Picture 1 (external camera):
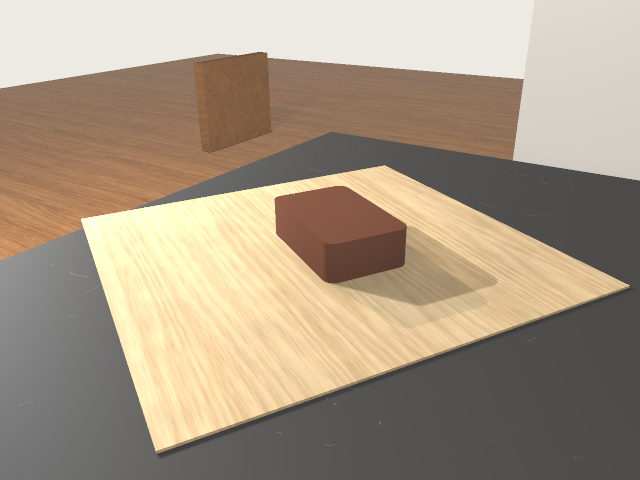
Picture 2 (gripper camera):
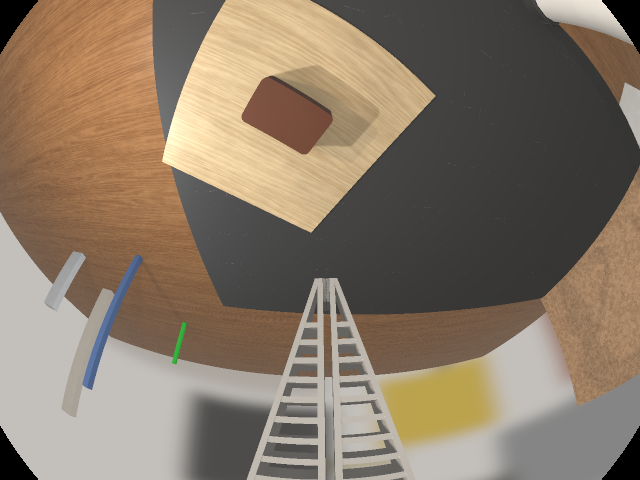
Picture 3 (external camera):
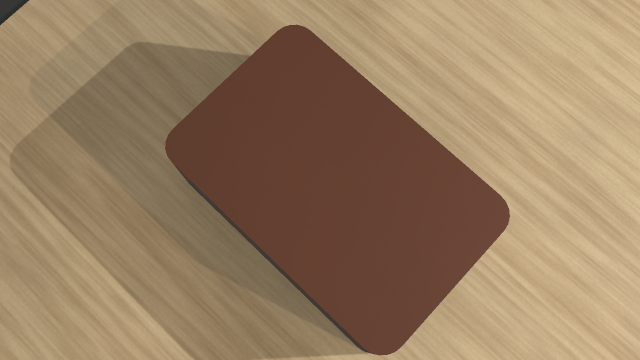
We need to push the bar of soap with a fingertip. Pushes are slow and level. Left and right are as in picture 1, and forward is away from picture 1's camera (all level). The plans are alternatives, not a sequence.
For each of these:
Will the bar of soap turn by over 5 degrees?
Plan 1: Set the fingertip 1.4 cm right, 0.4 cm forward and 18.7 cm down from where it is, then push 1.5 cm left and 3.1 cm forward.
No
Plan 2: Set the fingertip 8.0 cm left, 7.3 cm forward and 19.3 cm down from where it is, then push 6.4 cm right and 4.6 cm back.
Yes
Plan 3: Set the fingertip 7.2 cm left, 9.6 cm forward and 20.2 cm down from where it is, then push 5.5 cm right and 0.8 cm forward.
Yes
